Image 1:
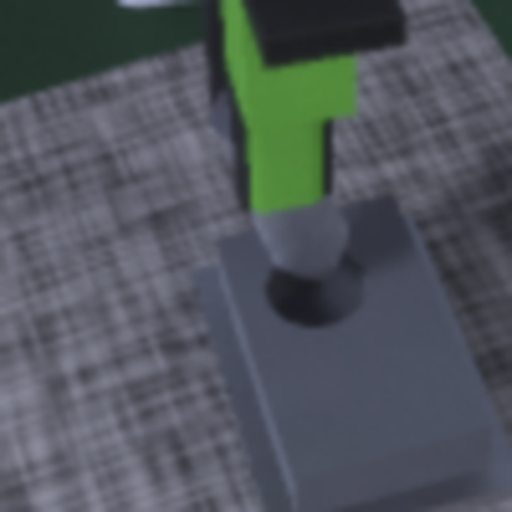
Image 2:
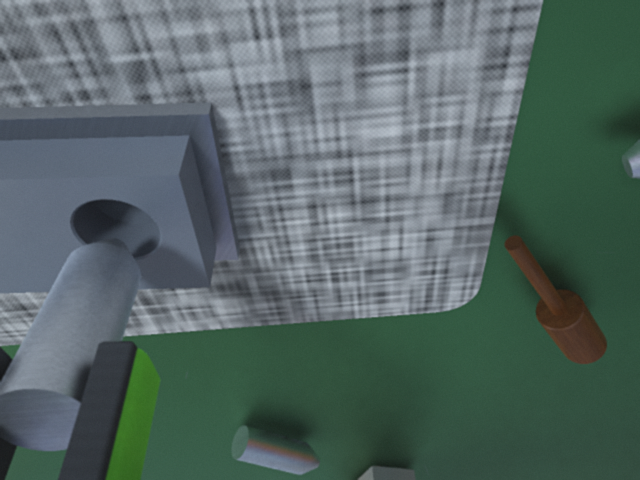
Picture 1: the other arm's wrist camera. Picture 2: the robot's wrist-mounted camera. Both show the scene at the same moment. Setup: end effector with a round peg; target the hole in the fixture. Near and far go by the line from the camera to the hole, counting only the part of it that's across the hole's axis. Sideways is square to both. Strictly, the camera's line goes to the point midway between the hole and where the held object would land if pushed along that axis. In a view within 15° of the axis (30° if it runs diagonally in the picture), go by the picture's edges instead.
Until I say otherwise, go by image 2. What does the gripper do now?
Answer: Tilt the round peg's tail end 12° further from the camera, pivoting on its leading end. Then push it straight in.
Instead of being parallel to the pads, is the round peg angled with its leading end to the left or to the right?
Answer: Left
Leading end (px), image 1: [321, 270]
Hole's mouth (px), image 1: [316, 285]
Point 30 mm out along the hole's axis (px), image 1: [307, 184]
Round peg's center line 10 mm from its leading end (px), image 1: [307, 238]
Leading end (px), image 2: [114, 248]
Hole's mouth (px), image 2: [117, 232]
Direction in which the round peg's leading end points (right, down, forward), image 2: [-0.10, -0.57, 0.82]
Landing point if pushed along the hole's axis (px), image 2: [118, 235]
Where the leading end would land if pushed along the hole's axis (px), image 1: [322, 283]
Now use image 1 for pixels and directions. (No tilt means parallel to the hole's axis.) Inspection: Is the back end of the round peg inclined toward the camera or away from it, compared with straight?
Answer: The back end is inclined 2° away from the camera.
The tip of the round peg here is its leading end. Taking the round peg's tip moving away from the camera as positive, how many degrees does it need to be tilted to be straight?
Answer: 2°
